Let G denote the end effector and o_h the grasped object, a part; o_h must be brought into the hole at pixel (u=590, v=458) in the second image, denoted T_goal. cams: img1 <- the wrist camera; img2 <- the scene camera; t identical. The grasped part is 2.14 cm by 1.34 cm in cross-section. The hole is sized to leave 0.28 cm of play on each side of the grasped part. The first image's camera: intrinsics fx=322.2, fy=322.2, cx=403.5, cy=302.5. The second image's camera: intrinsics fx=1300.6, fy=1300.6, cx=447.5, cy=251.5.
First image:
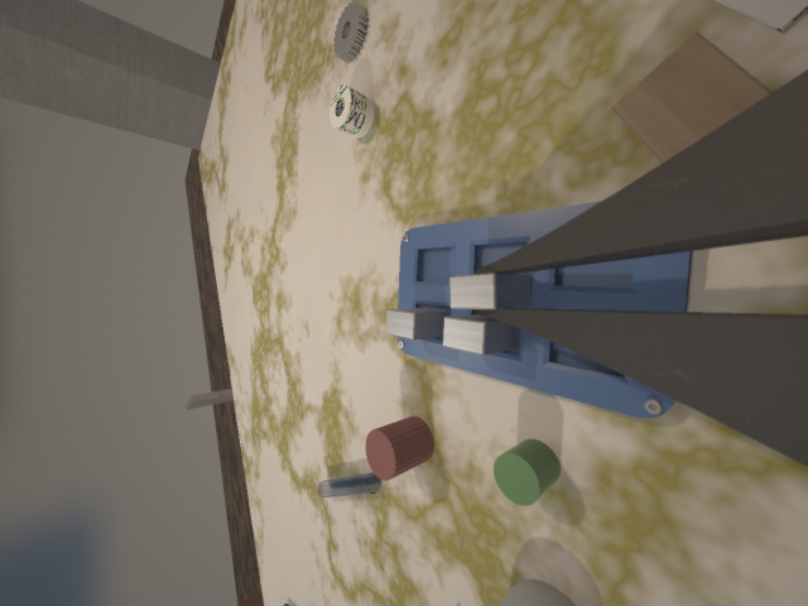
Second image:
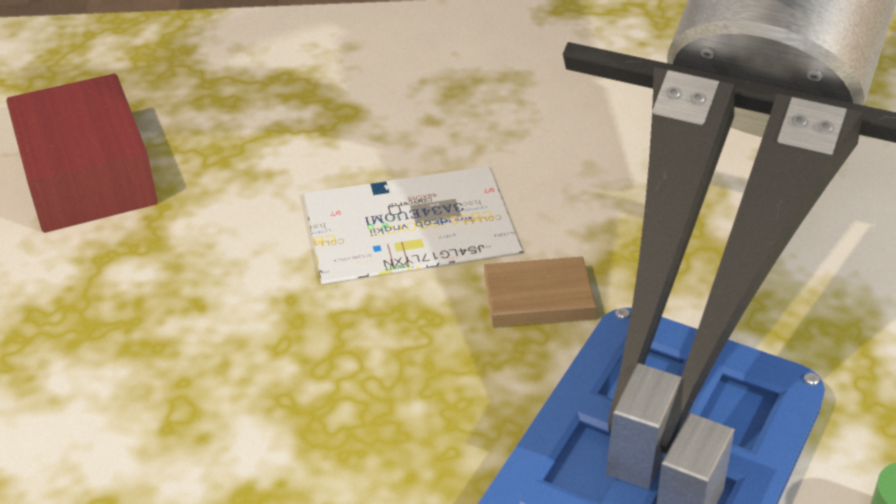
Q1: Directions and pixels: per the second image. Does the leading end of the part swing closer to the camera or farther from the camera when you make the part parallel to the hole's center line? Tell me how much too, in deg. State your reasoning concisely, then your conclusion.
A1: If it were straight, the part would be seen about 41° from end-on
It's seen about 40° from end-on
Its tail end leans 41 - 40 = 1° closer to the camera, so its leading end points farther from the camera
=> 1° closer

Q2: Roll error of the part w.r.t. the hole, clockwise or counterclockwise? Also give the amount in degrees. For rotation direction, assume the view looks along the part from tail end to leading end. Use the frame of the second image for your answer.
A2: 4° counterclockwise

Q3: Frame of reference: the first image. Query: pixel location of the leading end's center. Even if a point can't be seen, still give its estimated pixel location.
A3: (508, 291)

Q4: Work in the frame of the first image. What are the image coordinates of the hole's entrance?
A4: (496, 263)

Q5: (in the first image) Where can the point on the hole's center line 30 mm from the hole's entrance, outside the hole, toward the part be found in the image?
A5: (456, 258)

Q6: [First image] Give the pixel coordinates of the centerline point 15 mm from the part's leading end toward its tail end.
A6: (489, 291)

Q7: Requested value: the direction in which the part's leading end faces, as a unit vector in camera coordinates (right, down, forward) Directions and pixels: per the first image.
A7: [0.74, -0.04, 0.68]

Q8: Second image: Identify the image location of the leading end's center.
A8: (638, 457)

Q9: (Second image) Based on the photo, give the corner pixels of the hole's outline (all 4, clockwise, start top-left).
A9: (580, 417), (637, 439), (601, 501), (542, 477)

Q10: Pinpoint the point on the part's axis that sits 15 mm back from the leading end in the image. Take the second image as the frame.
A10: (643, 424)

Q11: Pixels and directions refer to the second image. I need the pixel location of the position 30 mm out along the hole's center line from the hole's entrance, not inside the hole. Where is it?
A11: (595, 390)

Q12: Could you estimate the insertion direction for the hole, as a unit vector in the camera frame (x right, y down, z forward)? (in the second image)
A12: [0.02, 0.76, 0.65]

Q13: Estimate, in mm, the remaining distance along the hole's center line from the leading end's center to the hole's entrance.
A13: 0.3 mm

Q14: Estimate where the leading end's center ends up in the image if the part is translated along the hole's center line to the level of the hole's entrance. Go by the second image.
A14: (638, 458)

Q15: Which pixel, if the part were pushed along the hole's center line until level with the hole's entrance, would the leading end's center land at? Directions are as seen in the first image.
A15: (508, 291)
